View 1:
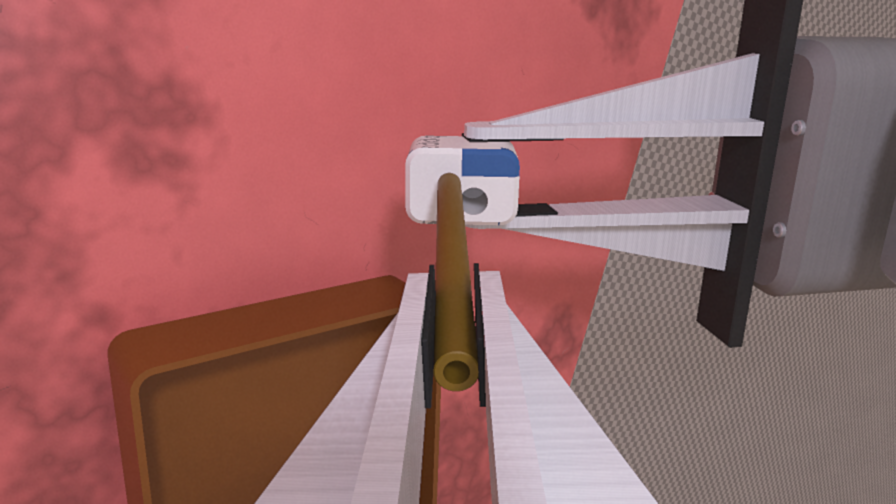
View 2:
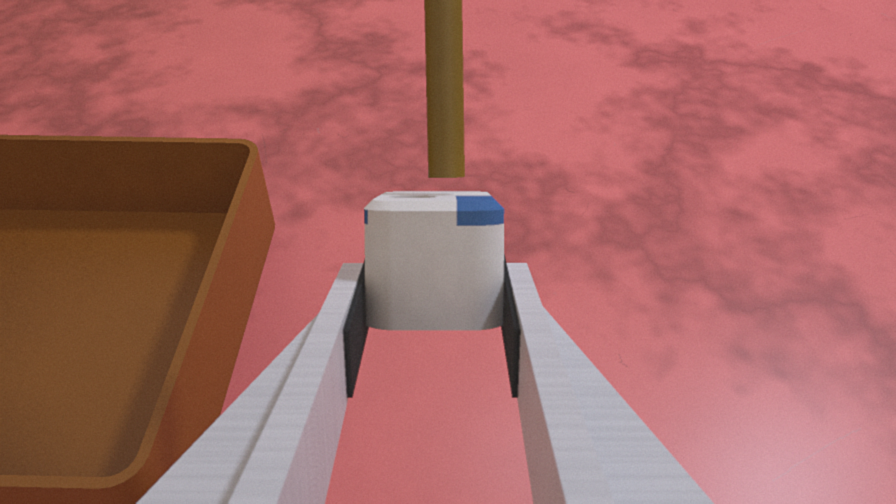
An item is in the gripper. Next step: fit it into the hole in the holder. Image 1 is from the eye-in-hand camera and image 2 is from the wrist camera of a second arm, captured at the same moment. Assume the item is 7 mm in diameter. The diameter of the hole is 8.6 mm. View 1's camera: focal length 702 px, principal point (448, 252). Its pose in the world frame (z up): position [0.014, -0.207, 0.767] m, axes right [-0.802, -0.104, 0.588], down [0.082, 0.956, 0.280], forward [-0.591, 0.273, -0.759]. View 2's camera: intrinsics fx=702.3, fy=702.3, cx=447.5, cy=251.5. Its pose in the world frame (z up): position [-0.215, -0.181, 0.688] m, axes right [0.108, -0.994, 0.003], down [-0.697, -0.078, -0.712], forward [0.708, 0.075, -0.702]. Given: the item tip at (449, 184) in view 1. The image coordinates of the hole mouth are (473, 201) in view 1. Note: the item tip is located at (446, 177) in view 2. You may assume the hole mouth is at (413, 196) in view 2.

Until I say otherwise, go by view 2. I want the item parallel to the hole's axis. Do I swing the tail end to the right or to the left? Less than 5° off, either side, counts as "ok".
ok
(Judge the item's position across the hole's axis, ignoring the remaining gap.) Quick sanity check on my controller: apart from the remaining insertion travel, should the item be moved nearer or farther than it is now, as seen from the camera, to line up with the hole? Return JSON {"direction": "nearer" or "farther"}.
{"direction": "nearer"}
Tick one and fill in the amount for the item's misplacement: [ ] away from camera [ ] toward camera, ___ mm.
Away from camera, 7.3 mm
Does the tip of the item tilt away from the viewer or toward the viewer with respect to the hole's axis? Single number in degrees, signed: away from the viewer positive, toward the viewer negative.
+1.3
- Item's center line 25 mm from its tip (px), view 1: (450, 209)
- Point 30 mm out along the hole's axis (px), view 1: (476, 232)
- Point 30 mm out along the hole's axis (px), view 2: (411, 23)
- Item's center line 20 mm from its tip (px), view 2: (444, 68)
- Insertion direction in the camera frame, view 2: [0.00, 0.99, 0.13]
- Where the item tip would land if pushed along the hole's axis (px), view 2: (446, 194)
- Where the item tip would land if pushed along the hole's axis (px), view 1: (449, 181)
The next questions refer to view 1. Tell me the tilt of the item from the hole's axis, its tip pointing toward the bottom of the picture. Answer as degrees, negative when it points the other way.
-1.1
